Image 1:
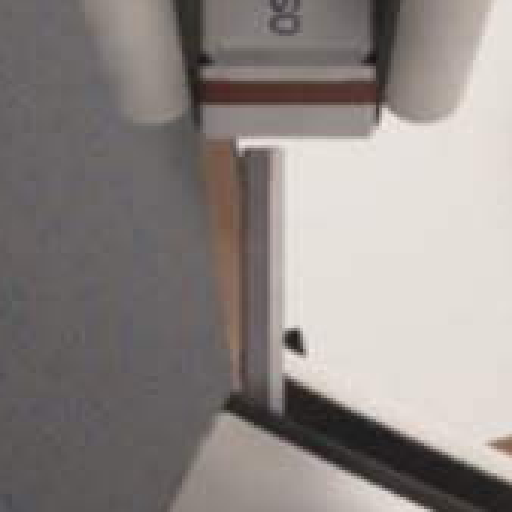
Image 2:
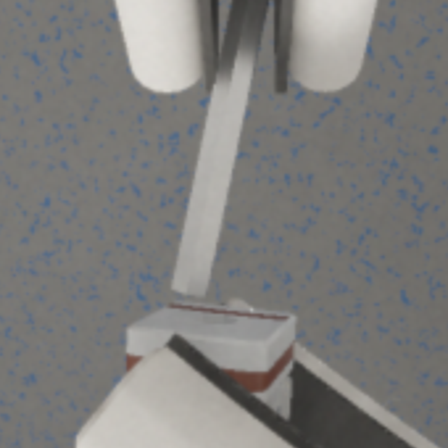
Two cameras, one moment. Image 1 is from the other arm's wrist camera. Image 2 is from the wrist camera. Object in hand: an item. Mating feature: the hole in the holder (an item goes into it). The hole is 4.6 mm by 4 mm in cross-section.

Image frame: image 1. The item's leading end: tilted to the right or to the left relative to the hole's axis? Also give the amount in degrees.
0°
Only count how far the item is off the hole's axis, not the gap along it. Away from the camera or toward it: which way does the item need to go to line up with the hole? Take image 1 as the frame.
toward
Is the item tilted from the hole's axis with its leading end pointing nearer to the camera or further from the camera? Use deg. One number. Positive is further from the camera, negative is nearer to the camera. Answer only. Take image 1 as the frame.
+9
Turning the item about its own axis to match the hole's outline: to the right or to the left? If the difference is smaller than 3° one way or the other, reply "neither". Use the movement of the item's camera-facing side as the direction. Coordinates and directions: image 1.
Right
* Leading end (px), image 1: (262, 146)
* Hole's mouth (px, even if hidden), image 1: (287, 130)
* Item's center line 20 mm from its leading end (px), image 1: (261, 356)
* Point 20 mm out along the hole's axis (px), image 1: (287, 342)
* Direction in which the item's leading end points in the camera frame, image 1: [0.00, -0.99, 0.16]
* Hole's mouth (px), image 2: (216, 319)
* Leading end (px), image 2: (189, 293)
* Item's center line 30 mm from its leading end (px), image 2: (248, 12)
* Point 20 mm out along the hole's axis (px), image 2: (227, 123)
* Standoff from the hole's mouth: 2.0 mm
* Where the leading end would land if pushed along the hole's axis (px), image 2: (188, 311)
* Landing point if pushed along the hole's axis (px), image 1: (262, 125)
